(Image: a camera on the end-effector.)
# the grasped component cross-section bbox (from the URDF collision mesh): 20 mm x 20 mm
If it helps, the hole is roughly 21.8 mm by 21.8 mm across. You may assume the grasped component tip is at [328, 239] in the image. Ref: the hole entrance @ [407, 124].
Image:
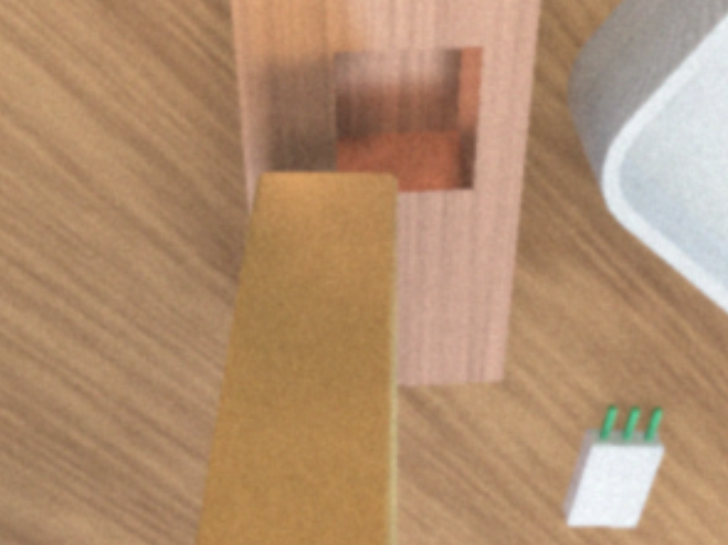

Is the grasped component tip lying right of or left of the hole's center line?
Left

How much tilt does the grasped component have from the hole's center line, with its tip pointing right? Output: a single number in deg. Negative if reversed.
+5.4

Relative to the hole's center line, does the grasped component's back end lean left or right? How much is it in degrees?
Left, 5.4 degrees

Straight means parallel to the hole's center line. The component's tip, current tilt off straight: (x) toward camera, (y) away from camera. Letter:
y

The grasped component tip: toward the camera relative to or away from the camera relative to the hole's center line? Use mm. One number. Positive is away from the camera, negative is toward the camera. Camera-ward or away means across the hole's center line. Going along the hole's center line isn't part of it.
+5.3

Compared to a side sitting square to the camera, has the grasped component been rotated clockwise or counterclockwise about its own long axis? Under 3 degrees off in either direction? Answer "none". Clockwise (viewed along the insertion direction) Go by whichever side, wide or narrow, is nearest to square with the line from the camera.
Counterclockwise

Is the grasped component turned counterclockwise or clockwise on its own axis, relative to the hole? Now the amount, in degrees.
0.0 degrees

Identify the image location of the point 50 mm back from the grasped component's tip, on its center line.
[311, 453]

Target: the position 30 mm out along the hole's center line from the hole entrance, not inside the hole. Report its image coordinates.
[430, 227]

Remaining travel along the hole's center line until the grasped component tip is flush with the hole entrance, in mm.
19.3 mm

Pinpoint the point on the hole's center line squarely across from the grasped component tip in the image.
[421, 187]

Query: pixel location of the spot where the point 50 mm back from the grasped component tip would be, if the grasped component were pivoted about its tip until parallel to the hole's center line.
[354, 461]

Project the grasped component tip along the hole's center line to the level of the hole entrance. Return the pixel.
[321, 174]
